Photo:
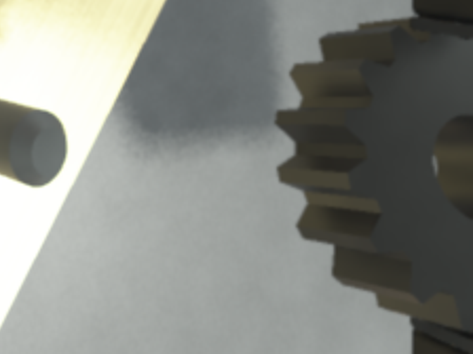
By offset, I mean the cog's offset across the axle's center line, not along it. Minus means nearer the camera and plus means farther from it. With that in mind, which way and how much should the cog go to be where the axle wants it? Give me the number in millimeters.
-23.4 mm

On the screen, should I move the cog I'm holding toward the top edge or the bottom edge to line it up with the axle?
bottom

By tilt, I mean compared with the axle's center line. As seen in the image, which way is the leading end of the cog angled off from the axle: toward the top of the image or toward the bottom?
bottom

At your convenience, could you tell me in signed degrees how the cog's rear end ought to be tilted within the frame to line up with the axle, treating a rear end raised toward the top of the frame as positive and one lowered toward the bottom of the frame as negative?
-7°

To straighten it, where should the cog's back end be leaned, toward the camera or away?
It should be leaned away from the camera.

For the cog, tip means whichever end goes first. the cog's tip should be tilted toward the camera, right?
yes

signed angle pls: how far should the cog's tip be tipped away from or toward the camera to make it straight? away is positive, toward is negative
-18°
